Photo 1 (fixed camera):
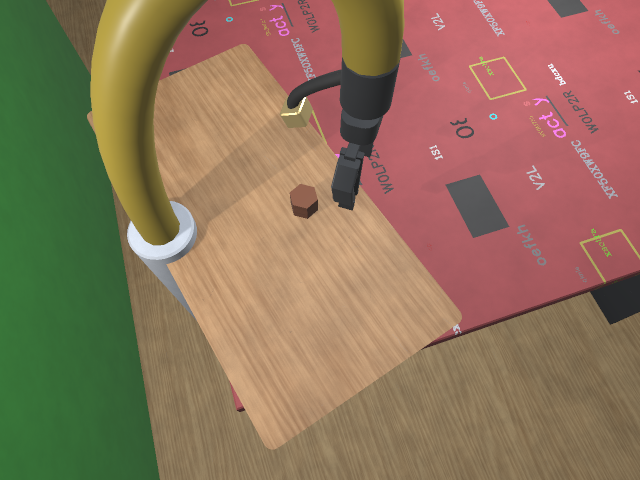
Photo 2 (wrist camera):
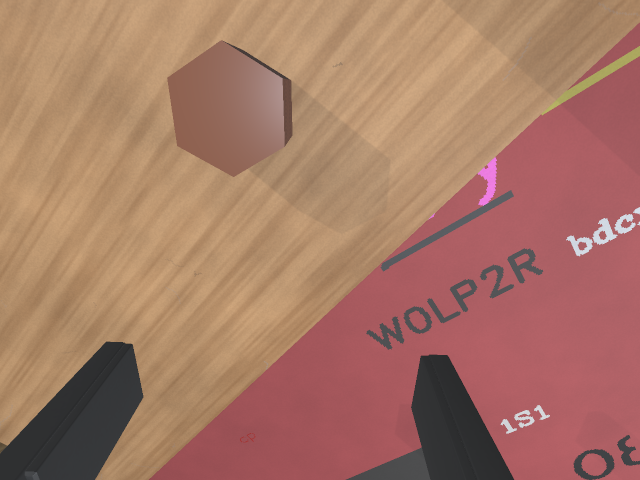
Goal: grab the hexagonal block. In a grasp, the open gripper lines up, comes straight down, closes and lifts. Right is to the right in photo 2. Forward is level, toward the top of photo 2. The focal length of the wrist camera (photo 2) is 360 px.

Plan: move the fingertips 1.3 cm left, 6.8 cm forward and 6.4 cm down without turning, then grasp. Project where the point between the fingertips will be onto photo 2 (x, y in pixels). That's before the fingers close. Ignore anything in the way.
(255, 103)

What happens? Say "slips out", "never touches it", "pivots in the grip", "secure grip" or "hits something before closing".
secure grip

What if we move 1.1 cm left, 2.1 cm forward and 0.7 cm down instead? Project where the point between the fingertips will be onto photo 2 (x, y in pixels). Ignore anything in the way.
(238, 297)
